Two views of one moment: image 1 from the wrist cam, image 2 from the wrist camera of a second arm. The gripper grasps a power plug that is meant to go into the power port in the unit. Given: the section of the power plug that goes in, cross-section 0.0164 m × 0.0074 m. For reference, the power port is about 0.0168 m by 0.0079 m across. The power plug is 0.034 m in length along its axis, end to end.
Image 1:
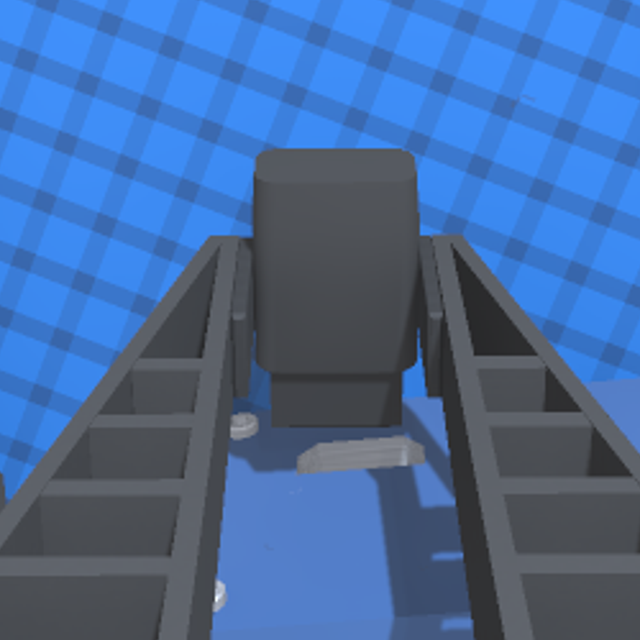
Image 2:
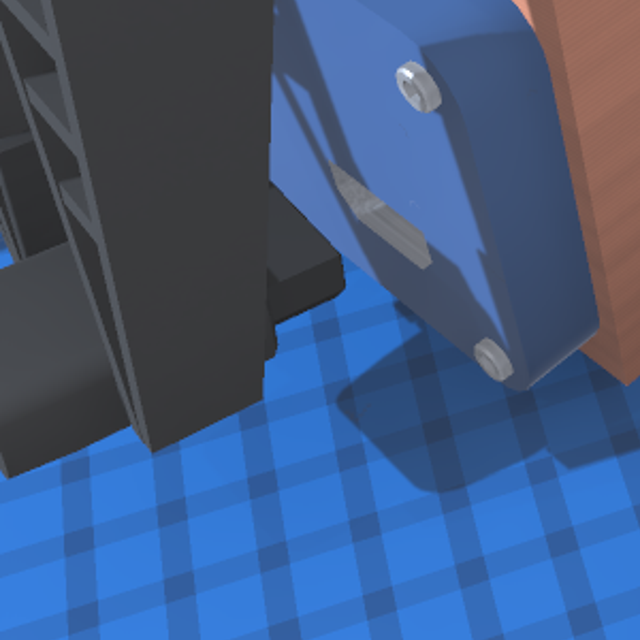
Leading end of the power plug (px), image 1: (336, 410)
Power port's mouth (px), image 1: (360, 454)
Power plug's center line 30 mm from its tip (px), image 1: (335, 196)
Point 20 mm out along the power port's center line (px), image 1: (343, 310)
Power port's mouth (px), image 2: (382, 219)
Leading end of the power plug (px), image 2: (306, 239)
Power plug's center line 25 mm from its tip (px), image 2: (62, 347)
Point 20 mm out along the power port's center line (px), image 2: (223, 330)
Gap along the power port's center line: 0.0094 m
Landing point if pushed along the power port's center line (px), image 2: (381, 189)
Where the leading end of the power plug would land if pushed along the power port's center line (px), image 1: (344, 479)
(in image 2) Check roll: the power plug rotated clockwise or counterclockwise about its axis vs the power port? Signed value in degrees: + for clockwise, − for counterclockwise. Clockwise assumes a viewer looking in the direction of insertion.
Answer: -2.1
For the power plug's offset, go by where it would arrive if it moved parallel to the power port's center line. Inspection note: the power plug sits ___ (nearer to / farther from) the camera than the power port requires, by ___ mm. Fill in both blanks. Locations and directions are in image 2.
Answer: Nearer to, 5.9 mm
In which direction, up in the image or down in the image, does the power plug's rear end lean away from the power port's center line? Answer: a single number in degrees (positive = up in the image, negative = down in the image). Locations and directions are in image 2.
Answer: +10.6
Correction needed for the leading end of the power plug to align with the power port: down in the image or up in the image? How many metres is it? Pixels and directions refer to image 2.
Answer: Down, 0.0027 m
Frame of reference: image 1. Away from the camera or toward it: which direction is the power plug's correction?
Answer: Away from the camera.
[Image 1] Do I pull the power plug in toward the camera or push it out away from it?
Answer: Push it out away from the camera, 6.0 mm.
